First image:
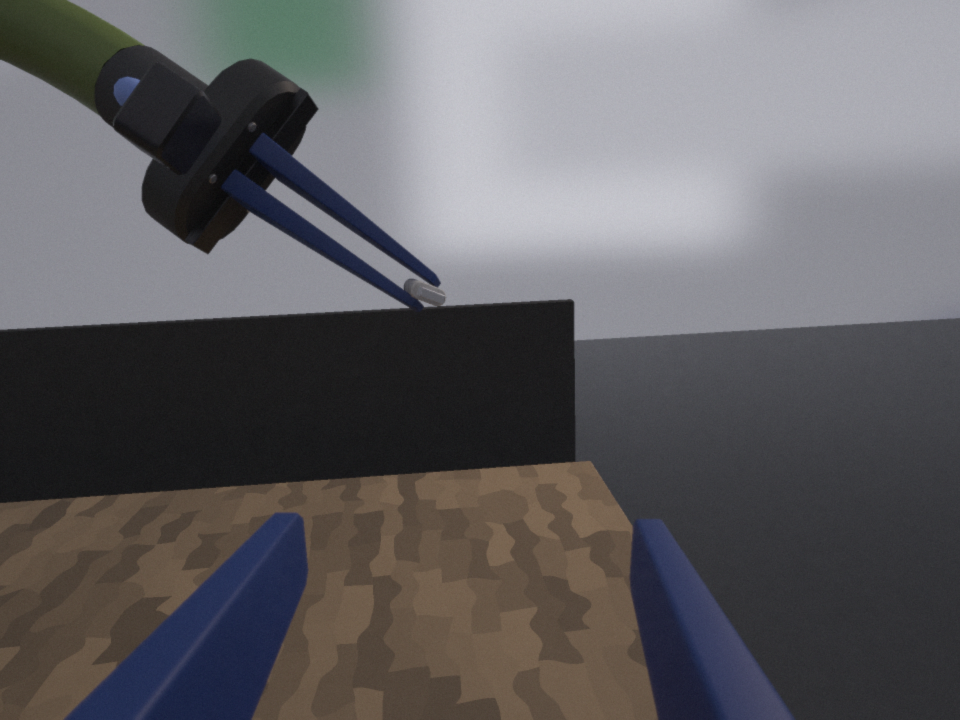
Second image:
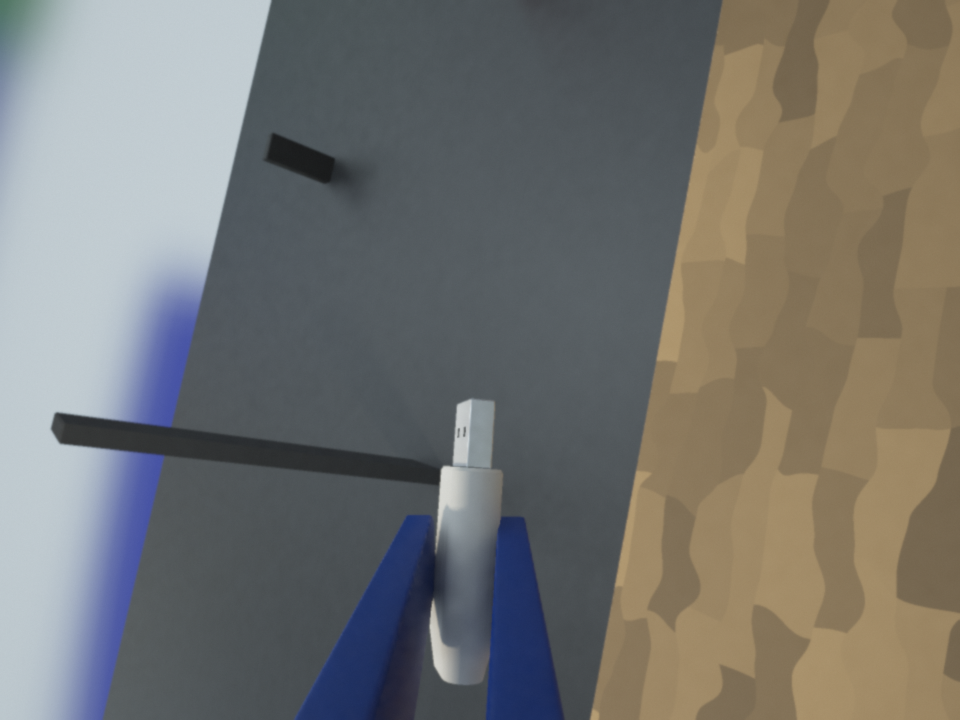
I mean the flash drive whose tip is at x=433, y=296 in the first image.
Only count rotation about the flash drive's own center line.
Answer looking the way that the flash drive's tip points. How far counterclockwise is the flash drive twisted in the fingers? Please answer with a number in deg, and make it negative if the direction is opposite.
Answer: -16
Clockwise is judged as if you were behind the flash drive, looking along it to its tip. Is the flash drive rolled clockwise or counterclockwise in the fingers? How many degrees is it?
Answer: clockwise, 16 degrees
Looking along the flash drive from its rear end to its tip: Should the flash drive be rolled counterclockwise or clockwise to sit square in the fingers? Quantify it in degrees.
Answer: counterclockwise, 16 degrees
